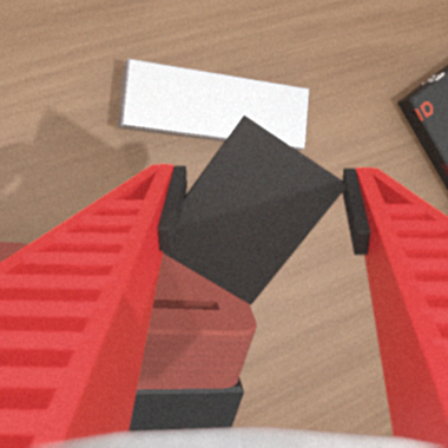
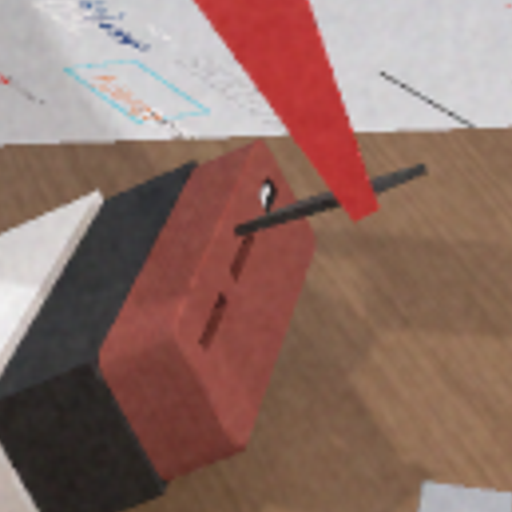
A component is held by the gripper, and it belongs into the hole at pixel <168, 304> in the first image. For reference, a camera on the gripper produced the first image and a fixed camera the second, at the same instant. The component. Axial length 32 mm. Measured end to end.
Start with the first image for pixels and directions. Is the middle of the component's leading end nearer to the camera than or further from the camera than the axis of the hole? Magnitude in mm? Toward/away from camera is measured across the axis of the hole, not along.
14.7 mm nearer
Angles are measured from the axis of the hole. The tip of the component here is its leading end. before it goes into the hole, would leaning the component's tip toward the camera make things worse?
yes
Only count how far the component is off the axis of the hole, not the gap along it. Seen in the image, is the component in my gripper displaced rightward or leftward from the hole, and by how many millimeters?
Rightward, 5.3 mm
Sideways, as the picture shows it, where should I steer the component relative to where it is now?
Further left
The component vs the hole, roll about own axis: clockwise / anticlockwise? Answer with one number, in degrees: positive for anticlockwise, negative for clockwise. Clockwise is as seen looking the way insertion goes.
-16.4
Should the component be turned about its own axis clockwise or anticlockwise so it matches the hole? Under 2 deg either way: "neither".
Anticlockwise
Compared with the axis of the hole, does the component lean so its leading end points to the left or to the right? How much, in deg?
19.6 deg left
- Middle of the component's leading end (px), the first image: (202, 274)
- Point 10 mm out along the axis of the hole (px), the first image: (177, 270)
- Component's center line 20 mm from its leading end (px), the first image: (259, 199)
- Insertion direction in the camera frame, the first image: [-0.27, 0.87, 0.41]
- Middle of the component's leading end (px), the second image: (268, 218)
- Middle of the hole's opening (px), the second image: (213, 322)
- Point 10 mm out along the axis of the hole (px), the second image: (256, 304)
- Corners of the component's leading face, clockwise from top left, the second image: (232, 227), (300, 199), (303, 209), (235, 237)
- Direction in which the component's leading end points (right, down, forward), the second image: [-0.78, 0.26, 0.57]
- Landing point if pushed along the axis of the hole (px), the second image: (178, 257)
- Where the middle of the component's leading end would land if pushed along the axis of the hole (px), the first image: (179, 352)
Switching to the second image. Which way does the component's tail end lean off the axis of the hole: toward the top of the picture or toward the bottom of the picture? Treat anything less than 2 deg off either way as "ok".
Down
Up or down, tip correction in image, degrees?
Down 5.7°
